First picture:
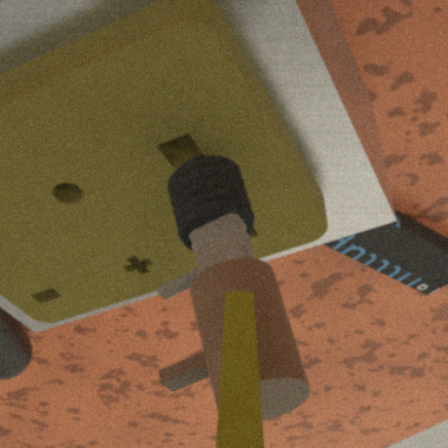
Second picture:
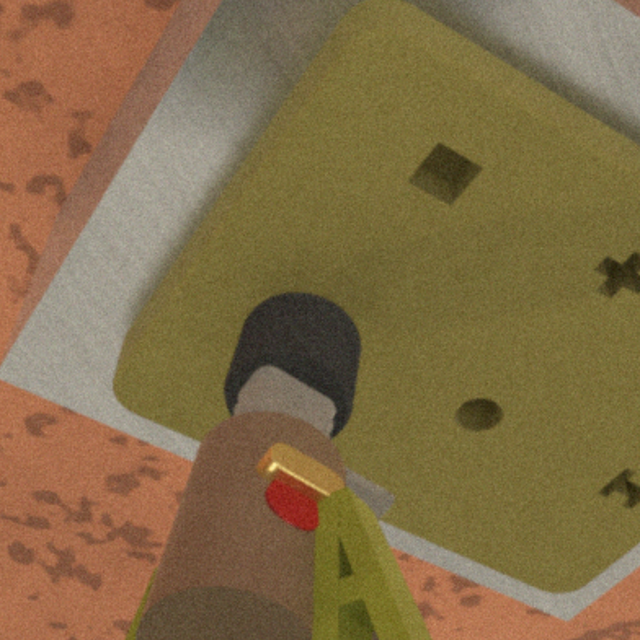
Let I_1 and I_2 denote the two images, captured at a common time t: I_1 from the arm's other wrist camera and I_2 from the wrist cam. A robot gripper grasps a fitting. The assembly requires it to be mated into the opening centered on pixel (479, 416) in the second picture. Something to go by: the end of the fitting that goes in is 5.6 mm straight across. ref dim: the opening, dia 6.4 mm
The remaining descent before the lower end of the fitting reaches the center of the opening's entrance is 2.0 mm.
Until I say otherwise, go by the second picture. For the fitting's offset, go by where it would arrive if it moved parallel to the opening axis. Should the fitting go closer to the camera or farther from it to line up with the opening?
Farther
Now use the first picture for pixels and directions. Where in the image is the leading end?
(199, 162)
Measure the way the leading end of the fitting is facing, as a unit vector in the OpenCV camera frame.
[-0.20, -0.83, 0.52]
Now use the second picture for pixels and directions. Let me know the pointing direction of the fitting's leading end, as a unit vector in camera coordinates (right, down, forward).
[0.10, -0.48, 0.87]
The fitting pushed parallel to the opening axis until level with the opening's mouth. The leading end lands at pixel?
(306, 312)
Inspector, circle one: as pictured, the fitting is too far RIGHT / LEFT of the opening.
Left
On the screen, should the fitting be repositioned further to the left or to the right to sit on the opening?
It should be repositioned further to the right.
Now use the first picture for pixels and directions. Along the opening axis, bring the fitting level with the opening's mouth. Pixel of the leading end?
(199, 155)
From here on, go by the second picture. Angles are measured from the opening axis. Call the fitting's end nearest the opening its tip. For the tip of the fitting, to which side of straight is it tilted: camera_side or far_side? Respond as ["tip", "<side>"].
["tip", "far_side"]
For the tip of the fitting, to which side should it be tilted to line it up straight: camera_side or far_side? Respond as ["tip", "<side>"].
["tip", "camera_side"]
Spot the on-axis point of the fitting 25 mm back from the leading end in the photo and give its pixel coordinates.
(277, 443)
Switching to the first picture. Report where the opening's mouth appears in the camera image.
(68, 194)
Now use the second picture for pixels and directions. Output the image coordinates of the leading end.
(306, 322)
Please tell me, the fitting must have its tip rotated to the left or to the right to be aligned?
To the left.
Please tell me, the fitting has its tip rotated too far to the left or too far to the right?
Too far to the right.
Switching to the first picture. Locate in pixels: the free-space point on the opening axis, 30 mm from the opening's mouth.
(58, 312)
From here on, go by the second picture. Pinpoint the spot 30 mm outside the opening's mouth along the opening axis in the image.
(503, 599)
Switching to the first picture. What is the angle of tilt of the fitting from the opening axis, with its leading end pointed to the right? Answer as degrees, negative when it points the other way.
-10.0
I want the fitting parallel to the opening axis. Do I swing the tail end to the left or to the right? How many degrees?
10.0 degrees left
